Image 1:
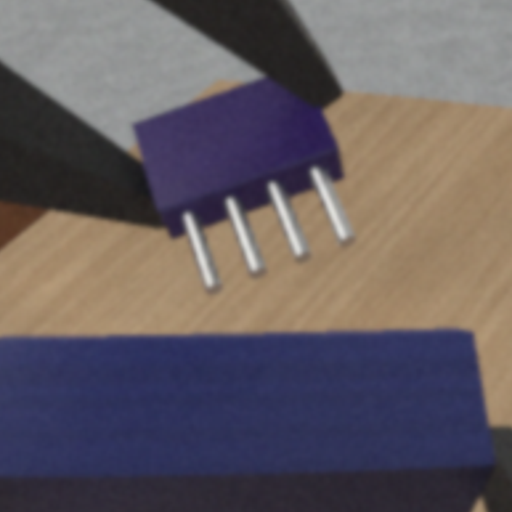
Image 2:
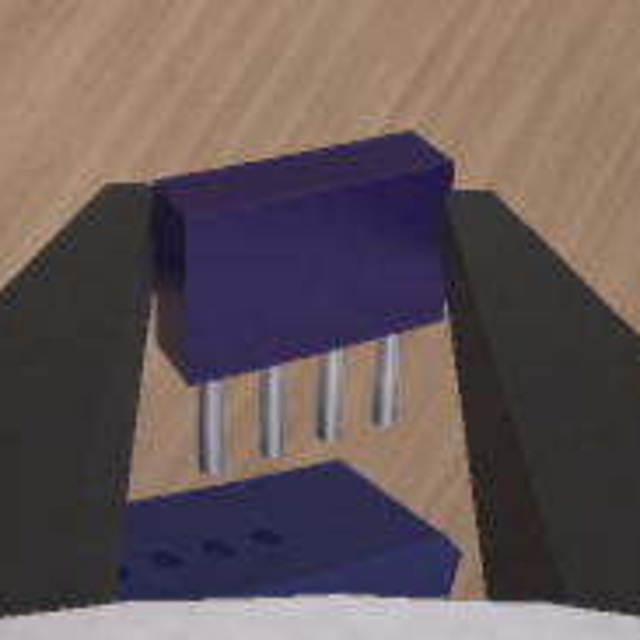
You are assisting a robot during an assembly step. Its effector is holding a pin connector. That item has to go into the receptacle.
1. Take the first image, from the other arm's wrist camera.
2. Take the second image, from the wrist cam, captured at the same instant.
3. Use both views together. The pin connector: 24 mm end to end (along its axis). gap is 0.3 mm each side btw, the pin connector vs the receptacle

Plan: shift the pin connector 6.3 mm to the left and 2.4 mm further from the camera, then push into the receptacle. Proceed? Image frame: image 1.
Not yet. Swing the pin connector's rear end 14 deg to the right, pivoting on its leading end. Turn it 12 deg anticlockwise, as seen from its rear end. Then make that move, and slide it straight in.

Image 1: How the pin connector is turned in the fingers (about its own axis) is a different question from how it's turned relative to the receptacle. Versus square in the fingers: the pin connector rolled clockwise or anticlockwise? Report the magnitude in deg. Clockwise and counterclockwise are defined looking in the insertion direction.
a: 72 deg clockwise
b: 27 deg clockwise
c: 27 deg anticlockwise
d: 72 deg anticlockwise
c
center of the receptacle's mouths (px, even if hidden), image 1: [225, 366]
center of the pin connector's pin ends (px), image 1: [281, 265]
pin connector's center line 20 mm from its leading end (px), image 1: [230, 133]
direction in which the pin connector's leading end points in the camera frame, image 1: [0.28, 0.78, -0.57]
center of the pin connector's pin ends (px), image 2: [299, 443]
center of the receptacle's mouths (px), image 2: [192, 551]
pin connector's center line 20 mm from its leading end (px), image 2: [305, 223]
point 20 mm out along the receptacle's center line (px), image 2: [242, 333]
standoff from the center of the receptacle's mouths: 10.8 mm
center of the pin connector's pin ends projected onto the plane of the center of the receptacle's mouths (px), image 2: [272, 554]
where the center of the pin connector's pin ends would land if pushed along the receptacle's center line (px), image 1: [286, 351]

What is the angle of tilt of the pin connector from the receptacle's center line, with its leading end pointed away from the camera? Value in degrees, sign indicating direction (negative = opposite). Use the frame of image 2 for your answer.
10

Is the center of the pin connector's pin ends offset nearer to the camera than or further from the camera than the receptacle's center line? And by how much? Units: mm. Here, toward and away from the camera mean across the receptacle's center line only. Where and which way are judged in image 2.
further, 2.4 mm
